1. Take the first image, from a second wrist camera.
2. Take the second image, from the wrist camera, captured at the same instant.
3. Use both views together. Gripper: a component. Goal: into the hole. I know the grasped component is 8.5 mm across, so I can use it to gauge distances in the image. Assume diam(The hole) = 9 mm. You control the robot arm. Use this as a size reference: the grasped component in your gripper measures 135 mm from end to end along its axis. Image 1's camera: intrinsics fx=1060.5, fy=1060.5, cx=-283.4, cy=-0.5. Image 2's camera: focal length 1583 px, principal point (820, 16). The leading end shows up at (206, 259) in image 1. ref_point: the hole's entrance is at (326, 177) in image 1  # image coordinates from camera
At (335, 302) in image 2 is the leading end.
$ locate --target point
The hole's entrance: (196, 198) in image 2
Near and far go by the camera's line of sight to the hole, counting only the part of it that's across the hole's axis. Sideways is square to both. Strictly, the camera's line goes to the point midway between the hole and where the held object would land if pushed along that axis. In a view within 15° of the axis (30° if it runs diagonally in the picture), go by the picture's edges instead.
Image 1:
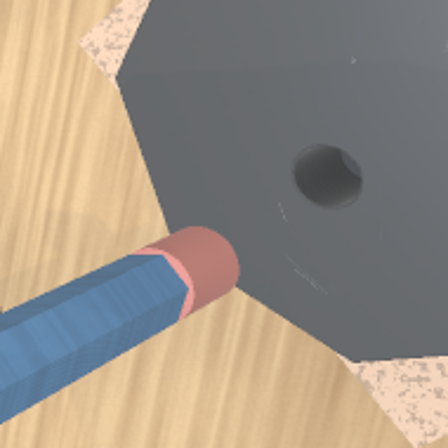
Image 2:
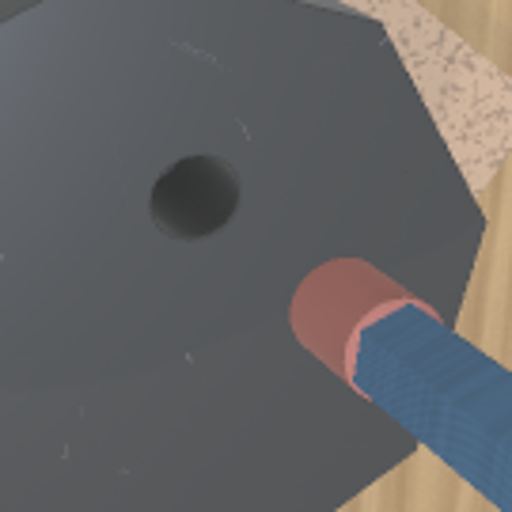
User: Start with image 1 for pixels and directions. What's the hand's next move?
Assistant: Swing the component's back end 2.1 degrees toward the viewer, pivoting on its leading end. Shift the component 2 mm toward the top of the picture and 2 mm toward the viewer. Then guide it straight in.
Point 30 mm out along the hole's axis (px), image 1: (246, 218)
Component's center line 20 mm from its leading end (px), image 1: (122, 303)
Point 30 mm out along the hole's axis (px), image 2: (290, 287)
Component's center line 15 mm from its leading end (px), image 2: (409, 361)
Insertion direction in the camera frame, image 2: [-0.59, -0.19, 0.78]
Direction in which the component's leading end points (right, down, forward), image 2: [-0.62, -0.17, 0.76]
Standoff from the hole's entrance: 42 mm
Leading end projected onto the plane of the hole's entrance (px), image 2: (195, 173)
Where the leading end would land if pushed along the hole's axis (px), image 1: (324, 194)
